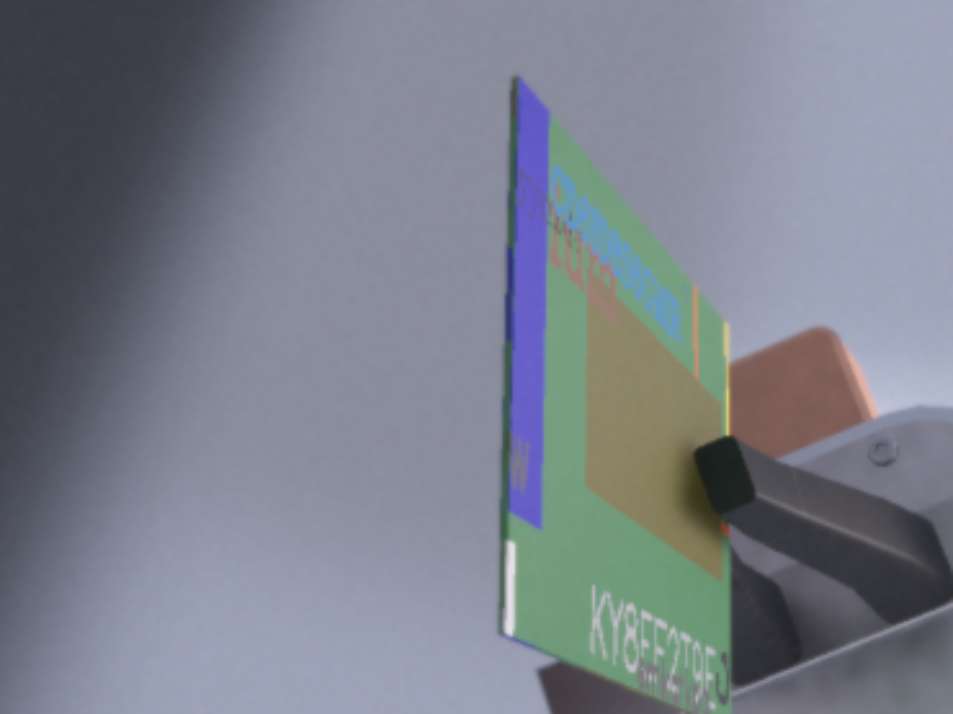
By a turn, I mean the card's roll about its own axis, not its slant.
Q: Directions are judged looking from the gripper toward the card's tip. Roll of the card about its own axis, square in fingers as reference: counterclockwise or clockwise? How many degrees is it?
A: 20° counterclockwise
